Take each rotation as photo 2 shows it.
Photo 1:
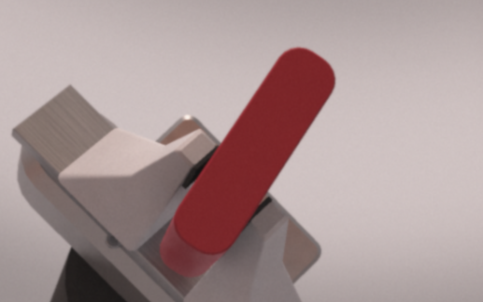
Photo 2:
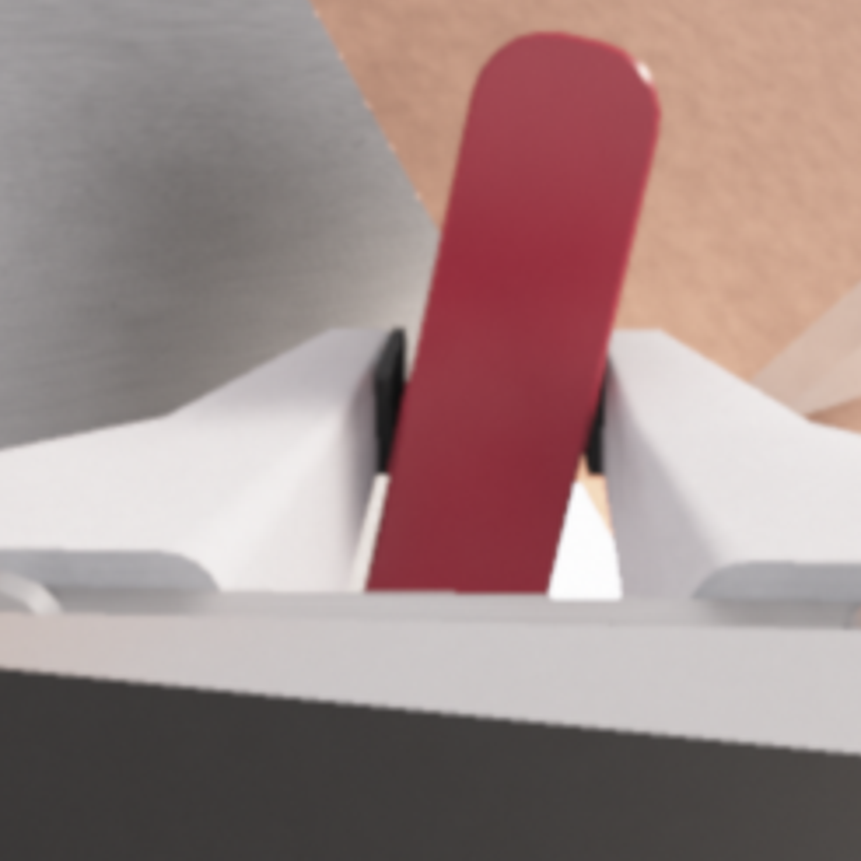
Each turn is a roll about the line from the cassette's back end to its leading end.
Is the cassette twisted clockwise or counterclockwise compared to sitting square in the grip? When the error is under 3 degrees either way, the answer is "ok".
clockwise
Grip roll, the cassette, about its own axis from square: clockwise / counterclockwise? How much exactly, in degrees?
clockwise, 12.6 degrees
